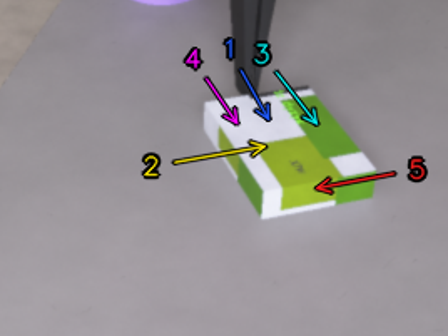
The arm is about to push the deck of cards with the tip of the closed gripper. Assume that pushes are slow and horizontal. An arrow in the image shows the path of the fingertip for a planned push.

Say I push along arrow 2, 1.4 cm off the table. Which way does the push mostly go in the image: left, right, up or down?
right

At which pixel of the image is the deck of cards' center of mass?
(285, 148)

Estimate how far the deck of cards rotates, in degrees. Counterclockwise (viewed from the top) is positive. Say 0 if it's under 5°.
0
